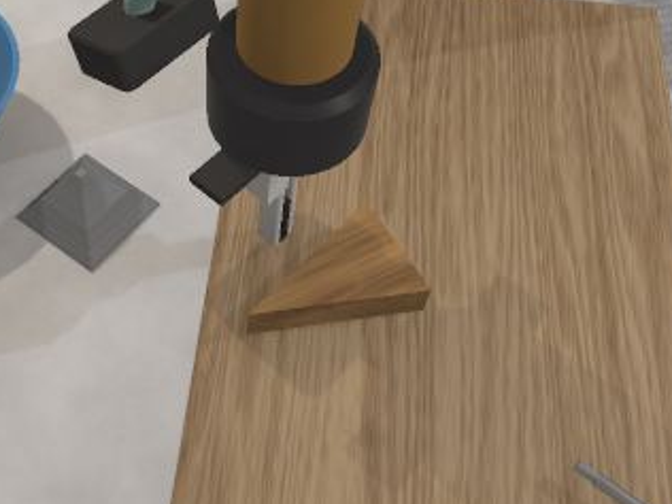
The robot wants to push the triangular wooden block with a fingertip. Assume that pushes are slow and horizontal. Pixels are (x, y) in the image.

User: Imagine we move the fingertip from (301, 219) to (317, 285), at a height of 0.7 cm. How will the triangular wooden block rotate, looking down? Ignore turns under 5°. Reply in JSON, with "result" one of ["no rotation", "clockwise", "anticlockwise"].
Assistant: {"result": "anticlockwise"}
